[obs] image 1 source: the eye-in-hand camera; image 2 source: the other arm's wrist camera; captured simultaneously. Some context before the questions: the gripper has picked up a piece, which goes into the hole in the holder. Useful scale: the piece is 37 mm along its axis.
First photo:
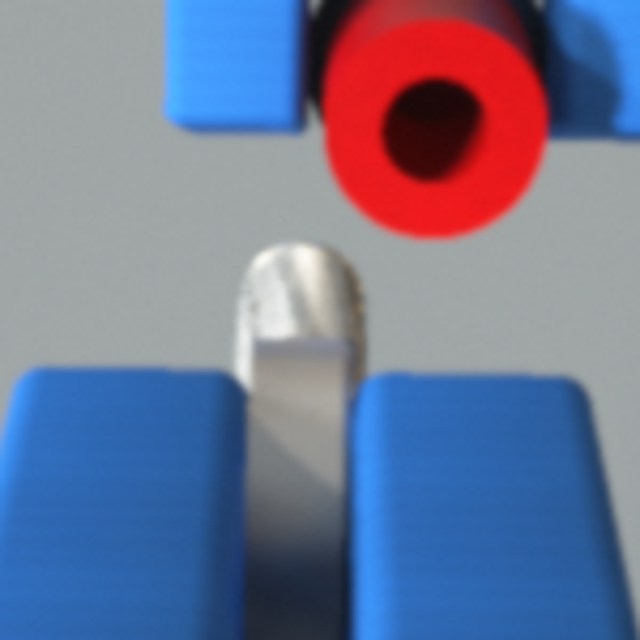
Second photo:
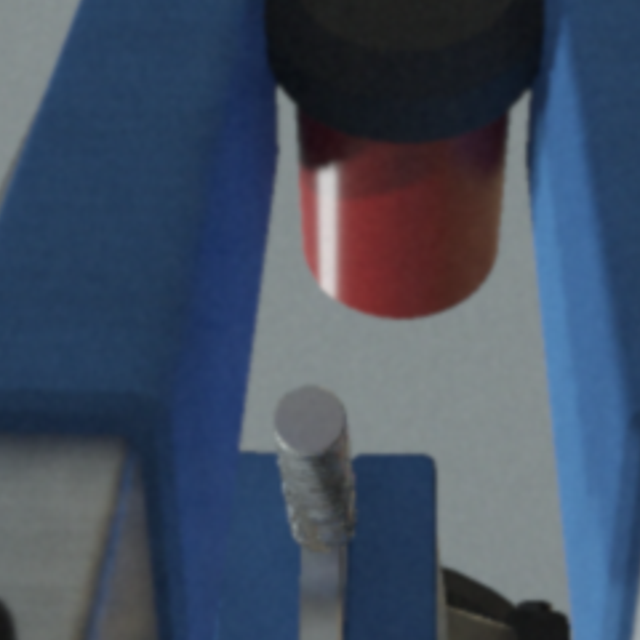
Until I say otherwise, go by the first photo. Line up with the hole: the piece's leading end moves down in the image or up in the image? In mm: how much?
1.9 mm up
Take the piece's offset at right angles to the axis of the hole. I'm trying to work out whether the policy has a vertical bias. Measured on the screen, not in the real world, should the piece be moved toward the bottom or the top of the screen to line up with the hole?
Top
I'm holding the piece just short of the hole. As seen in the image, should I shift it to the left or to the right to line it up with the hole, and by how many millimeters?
To the right, 6.9 mm
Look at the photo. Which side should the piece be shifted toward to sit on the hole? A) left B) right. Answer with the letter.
B
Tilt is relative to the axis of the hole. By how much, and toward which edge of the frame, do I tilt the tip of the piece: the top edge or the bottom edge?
7° toward the bottom edge
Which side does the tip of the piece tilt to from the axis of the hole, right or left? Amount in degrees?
1° left
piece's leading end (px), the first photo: (302, 296)
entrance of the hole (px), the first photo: (434, 130)
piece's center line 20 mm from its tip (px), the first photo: (298, 493)
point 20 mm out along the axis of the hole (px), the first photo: (444, 222)
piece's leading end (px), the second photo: (309, 418)
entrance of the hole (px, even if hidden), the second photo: (400, 236)
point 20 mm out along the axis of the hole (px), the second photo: (398, 398)
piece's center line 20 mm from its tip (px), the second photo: (322, 511)
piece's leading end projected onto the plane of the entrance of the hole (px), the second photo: (296, 209)
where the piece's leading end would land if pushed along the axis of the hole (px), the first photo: (313, 162)
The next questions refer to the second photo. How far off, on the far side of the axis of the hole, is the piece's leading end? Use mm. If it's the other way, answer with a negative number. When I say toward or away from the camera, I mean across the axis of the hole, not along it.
2.4
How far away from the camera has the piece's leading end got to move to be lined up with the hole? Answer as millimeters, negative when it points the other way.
-2.4
